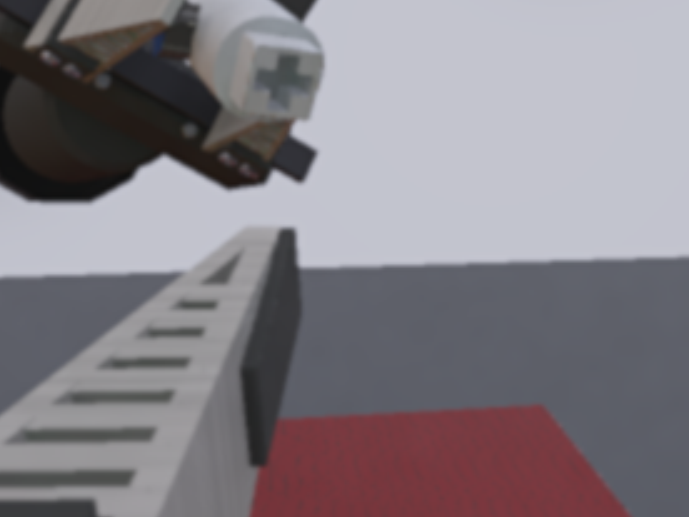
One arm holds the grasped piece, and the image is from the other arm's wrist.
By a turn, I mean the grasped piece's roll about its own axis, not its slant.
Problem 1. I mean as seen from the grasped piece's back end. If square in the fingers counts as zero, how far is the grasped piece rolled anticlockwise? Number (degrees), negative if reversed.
-22.7

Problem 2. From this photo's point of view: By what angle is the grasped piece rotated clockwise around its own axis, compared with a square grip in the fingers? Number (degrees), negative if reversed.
-22.7

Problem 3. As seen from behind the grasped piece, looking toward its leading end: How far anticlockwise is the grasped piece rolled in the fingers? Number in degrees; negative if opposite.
-22.7

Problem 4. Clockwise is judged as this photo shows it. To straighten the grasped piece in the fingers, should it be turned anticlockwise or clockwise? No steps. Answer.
clockwise
